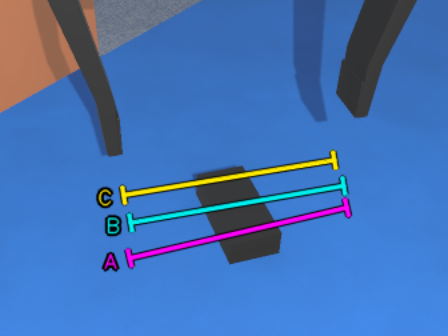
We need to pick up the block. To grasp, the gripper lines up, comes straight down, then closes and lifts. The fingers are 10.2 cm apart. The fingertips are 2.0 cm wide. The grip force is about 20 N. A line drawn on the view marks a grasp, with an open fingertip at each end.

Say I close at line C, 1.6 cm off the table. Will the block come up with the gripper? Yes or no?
No
